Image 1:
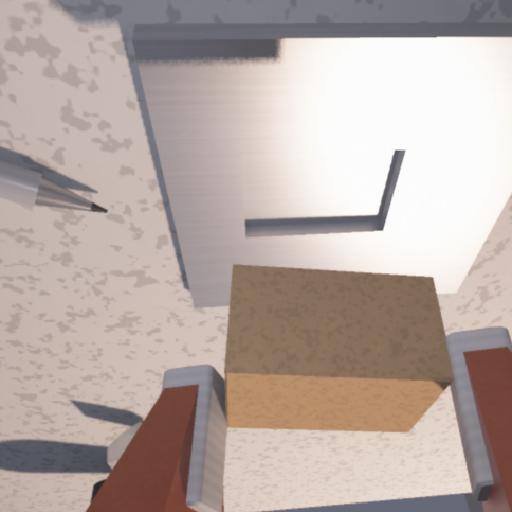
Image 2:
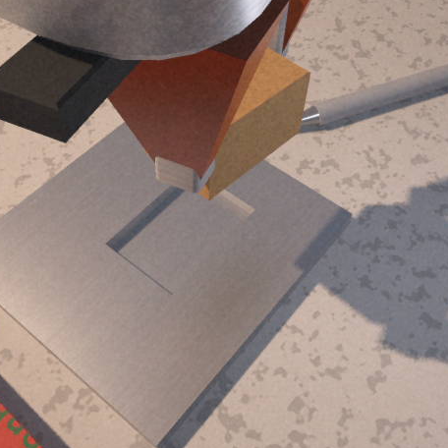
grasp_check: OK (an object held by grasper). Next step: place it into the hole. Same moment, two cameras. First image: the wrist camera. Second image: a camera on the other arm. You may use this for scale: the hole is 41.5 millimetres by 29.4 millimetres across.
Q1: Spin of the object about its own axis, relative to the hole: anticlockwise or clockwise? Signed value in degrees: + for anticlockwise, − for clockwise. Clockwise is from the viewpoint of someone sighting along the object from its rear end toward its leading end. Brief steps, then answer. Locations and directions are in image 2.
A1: Across its leading end, its midline runs from x=194, y=121 to x=255, y=164
Matched to the hole, that would run from x=192, y=123 to x=257, y=163
So it's rolled about 4° clockwise
Answer: -4
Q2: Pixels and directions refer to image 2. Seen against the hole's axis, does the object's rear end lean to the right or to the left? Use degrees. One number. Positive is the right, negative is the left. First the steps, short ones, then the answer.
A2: Leading end at x=224, y=142
10 mm back along its center line: x=225, y=114
If it were straight, that would be at x=223, y=116
The difference has a component of 2.7 px to the right
At about 3.94 px/mm, that's 2.7 / 3.94 = 0.7 mm
Its rear end leans asin(0.7 / 10) = 4° that way, so its leading end points to the left
Answer: 4
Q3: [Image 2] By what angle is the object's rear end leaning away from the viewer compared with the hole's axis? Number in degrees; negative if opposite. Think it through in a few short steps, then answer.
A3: Leading end at x=224, y=142
10 mm back along its center line: x=225, y=114
If it were straight, that would be at x=223, y=116
The difference has a component of 1.8 px away from the viewer
At about 2.85 px/mm, that's 1.8 / 2.85 = 0.6 mm
Its rear end leans asin(0.6 / 10) = 3° that way, so its leading end points toward the viewer
Answer: 3
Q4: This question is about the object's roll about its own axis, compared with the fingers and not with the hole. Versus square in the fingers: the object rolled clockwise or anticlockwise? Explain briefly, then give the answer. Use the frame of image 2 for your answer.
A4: Across its leading end, its midline runs from x=194, y=121 to x=255, y=164
Square in the fingers, that would run from x=186, y=129 to x=263, y=156
So it's rolled about 20° clockwise
Answer: clockwise
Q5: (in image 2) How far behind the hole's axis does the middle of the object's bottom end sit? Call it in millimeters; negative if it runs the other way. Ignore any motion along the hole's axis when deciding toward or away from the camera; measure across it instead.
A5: -5.3
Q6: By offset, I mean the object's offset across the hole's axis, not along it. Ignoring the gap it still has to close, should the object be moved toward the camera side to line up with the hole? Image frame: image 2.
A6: No
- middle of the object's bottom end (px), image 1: x=324, y=306
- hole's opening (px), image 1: x=319, y=197
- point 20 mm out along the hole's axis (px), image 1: x=330, y=252
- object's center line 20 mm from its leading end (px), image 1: x=329, y=402
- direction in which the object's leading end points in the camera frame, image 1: [-0.01, -0.83, 0.55]
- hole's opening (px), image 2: x=182, y=226
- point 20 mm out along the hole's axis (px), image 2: x=177, y=189
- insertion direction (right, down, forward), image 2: [-0.02, 0.59, 0.81]
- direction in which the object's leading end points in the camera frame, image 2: [-0.08, 0.65, 0.76]
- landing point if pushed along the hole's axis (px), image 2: x=226, y=235
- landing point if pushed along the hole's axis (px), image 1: x=298, y=154
